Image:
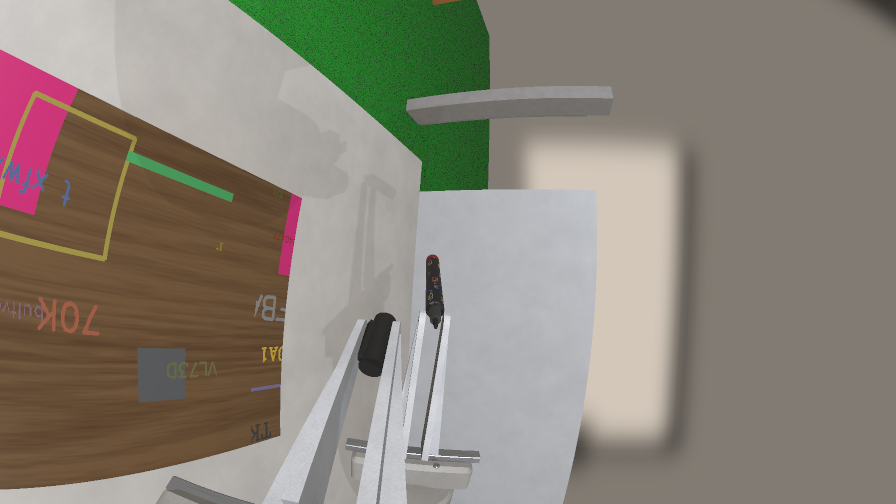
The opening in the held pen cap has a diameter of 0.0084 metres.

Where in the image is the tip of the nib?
[435, 327]
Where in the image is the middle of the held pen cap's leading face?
[385, 321]
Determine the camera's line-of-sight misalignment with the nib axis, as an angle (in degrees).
28°
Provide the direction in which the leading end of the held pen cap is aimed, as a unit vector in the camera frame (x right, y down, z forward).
[0.05, -0.44, 0.89]
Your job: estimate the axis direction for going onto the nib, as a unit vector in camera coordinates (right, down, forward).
[-0.03, -0.27, 0.96]
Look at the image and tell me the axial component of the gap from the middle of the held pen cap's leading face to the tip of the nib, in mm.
1.3 mm
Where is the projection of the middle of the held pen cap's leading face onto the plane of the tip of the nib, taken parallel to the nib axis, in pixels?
[385, 320]
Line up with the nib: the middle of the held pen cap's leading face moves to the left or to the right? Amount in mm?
Right, 27.2 mm
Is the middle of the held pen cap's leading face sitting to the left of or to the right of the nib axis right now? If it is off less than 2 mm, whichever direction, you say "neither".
Left
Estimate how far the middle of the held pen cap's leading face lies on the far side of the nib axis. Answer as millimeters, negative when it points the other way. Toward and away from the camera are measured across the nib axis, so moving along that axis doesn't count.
-1.1
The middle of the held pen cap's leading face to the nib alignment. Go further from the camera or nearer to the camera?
Further
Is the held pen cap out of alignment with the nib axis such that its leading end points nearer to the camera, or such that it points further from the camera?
Nearer
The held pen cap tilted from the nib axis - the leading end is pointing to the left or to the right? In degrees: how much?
Right, 3°
